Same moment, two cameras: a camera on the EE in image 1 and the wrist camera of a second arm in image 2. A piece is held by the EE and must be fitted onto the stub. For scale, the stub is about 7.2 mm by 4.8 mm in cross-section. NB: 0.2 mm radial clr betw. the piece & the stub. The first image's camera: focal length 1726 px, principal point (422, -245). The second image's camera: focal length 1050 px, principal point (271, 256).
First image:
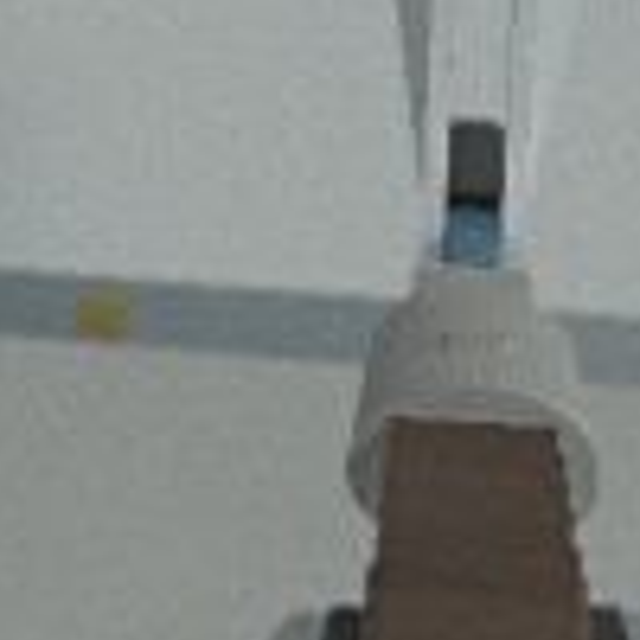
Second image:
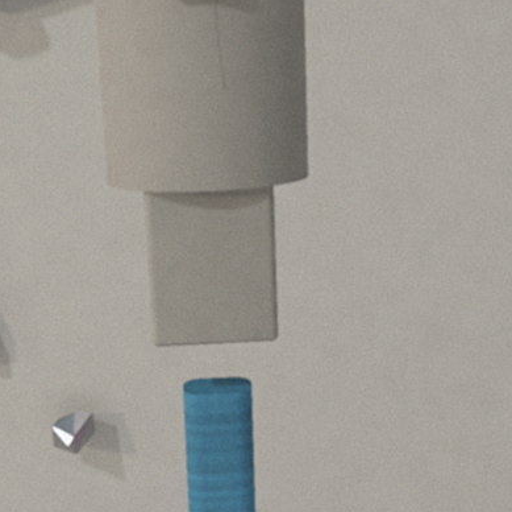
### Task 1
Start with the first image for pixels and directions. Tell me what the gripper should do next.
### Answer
It's lined up and straight, so push it straight on.
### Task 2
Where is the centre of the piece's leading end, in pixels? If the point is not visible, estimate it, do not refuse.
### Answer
(470, 314)
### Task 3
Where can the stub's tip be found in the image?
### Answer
(470, 298)
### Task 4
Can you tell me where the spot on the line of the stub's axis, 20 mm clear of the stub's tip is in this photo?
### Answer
(470, 352)
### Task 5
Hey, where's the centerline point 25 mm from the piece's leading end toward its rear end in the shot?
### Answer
(471, 389)
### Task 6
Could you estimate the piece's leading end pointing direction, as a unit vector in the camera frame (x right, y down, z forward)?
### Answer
[0.02, 0.05, 1.00]
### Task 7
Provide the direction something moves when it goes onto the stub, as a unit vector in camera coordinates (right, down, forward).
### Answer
[0.03, 0.05, 1.00]
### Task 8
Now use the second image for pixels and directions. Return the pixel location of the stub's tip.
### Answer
(217, 385)
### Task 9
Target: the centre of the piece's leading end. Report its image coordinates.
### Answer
(215, 329)
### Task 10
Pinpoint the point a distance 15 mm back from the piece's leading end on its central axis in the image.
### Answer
(208, 184)
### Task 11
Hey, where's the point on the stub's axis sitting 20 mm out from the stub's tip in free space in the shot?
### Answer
(210, 195)
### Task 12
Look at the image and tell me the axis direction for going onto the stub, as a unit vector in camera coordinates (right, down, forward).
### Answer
[0.02, 0.97, 0.24]
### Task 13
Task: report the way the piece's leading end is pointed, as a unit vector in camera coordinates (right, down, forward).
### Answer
[0.03, 0.97, 0.24]
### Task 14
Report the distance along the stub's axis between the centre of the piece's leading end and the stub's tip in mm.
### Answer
6.1 mm
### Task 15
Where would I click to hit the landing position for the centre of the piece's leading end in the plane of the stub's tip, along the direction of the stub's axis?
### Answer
(217, 385)
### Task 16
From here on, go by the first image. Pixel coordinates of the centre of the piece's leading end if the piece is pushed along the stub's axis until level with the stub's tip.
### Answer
(470, 299)
